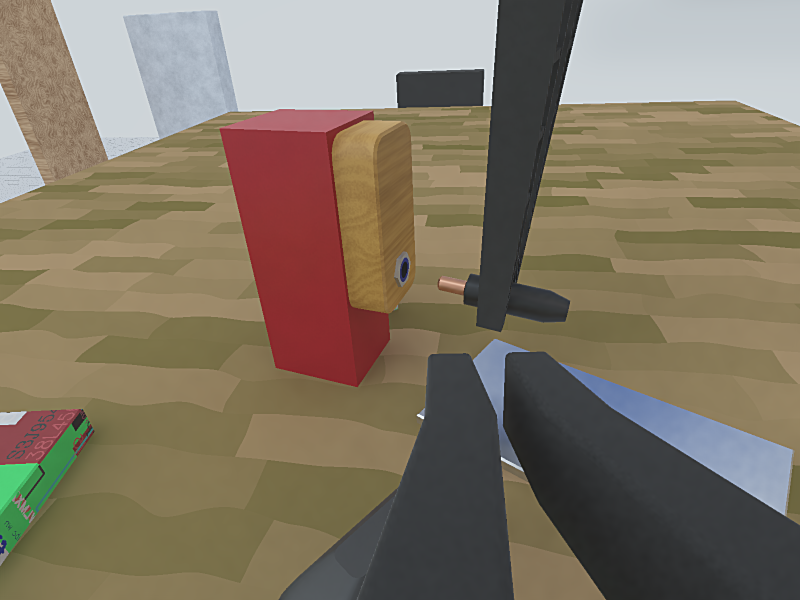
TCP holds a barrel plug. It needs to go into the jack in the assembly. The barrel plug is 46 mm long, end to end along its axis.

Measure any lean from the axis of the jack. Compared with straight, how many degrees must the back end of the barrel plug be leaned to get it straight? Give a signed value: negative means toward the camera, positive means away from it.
-2°
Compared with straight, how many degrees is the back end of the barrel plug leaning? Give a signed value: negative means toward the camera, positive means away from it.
+2°
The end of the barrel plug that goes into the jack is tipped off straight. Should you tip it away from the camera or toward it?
away
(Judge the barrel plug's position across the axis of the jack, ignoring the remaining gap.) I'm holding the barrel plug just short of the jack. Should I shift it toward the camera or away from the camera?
I should shift it toward the camera.
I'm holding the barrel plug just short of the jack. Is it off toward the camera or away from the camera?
It's off away from the camera.
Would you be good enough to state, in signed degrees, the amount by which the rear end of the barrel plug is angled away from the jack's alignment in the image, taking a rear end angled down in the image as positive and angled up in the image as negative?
+4°
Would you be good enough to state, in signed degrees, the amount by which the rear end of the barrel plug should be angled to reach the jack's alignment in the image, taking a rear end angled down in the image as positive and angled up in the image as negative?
-4°
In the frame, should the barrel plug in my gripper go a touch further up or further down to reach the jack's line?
up
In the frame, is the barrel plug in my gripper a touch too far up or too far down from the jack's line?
down
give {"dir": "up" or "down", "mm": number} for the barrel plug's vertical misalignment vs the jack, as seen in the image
{"dir": "down", "mm": 2.9}
